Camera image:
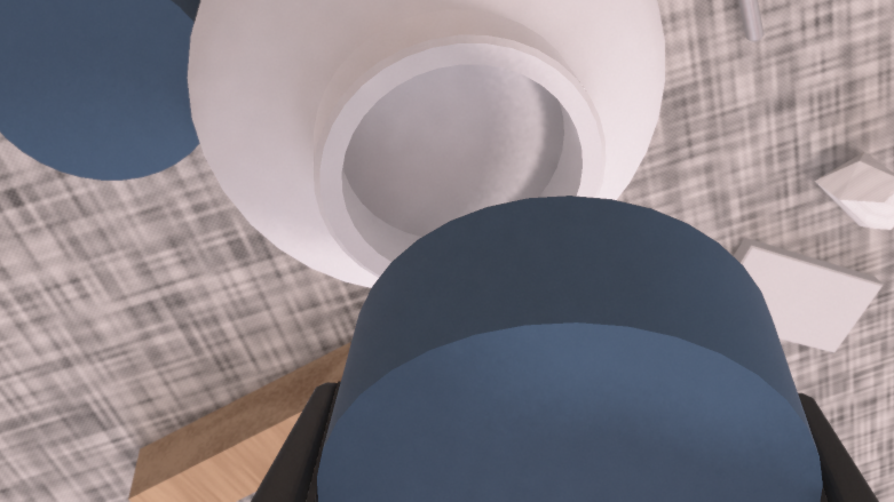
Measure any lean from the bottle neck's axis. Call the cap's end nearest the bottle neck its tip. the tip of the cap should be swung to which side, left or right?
left

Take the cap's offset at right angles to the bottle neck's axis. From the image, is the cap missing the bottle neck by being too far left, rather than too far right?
No

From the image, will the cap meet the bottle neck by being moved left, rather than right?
Yes

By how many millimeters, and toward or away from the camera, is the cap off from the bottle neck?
6 mm away from the camera.
